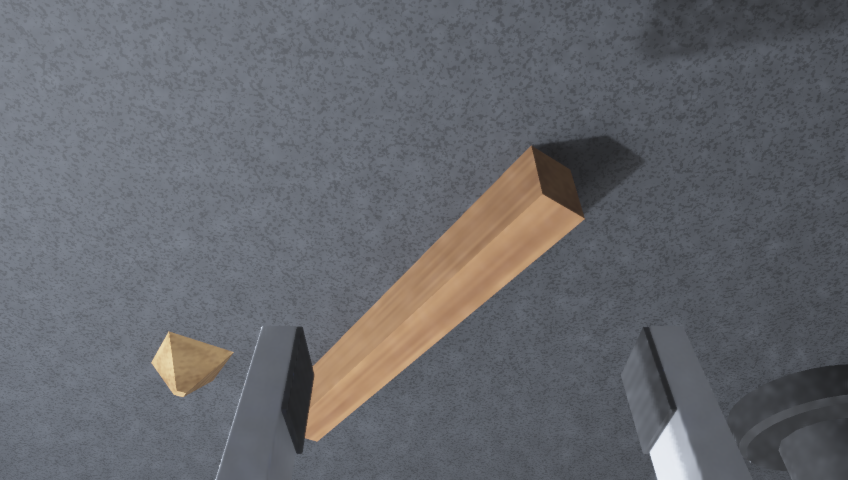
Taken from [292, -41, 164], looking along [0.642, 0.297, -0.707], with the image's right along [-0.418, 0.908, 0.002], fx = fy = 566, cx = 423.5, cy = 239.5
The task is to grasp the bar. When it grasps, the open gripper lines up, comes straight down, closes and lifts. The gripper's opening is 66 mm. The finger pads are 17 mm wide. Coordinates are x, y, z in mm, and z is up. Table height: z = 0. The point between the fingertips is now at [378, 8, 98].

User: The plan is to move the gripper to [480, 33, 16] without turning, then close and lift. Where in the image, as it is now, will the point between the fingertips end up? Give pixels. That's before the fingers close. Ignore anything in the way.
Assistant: [399, 326]

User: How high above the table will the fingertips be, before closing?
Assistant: 16 mm

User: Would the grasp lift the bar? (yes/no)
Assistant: yes

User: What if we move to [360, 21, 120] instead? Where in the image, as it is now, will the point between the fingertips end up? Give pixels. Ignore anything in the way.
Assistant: [594, 430]

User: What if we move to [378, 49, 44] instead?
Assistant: [581, 228]

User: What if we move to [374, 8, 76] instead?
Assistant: [471, 263]

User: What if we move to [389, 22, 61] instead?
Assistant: [486, 269]

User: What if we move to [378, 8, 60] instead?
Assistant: [459, 226]

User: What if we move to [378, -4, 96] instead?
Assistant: [414, 330]

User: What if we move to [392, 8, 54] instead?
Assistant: [436, 243]
